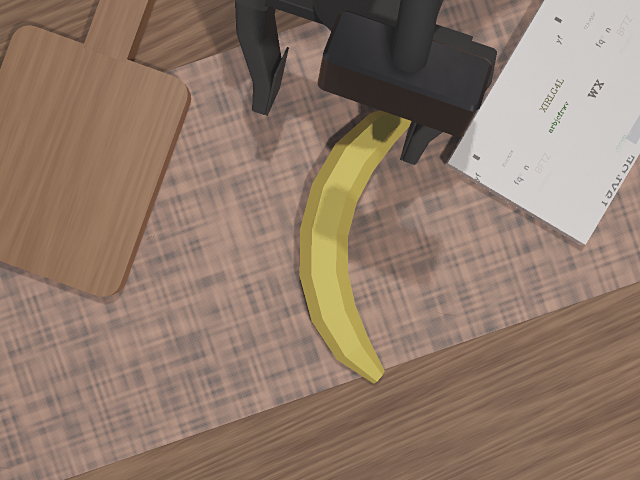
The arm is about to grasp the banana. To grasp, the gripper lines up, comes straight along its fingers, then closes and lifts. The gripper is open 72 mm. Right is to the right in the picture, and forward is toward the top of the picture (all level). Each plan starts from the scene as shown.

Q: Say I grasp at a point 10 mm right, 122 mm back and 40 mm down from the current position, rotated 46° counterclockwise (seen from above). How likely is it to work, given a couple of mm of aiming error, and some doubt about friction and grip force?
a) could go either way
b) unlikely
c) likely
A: c

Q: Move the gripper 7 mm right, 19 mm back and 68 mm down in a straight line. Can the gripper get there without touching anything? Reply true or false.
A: false

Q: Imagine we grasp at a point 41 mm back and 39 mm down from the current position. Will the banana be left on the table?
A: No.
